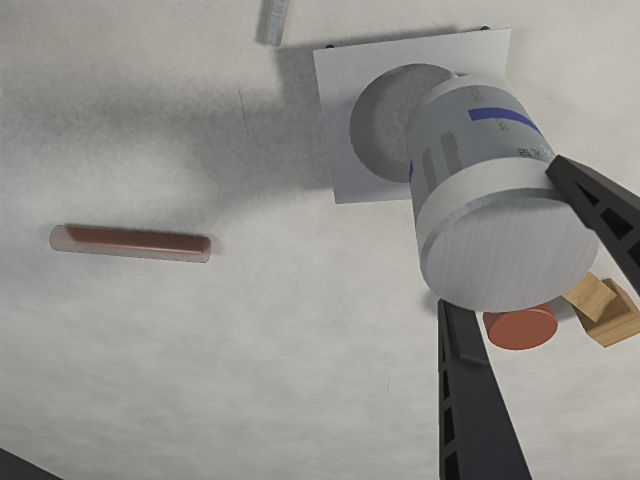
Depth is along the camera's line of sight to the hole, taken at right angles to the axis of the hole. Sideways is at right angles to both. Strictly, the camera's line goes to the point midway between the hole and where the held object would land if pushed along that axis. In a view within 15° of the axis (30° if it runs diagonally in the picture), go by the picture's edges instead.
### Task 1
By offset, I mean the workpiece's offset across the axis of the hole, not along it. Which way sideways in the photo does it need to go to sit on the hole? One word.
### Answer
left

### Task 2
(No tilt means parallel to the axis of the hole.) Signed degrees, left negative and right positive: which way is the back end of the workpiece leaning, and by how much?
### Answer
-2°

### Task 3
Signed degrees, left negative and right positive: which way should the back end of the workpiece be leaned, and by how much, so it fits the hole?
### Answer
+2°

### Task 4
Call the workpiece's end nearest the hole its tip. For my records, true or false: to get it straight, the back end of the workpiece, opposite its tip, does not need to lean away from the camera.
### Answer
True

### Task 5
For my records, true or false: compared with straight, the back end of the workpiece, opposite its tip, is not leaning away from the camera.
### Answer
False

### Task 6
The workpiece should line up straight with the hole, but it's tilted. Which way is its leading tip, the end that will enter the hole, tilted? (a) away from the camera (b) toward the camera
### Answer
b
